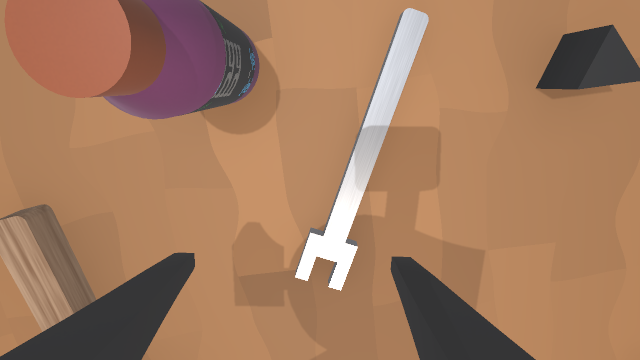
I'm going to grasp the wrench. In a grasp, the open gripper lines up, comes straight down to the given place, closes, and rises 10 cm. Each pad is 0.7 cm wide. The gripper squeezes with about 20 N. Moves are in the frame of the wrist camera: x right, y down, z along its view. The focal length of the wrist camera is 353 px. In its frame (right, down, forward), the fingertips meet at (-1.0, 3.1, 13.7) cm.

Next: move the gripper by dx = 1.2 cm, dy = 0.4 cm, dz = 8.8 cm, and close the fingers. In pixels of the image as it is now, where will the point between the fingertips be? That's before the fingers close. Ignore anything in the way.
(322, 235)

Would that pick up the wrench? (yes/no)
yes

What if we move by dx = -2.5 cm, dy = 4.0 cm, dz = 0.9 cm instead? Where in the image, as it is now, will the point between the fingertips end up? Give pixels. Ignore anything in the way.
(233, 353)

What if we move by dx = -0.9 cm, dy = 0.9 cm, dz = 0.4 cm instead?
(271, 280)

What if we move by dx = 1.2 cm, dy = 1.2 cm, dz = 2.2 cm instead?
(322, 277)

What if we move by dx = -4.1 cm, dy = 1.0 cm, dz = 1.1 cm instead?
(196, 277)
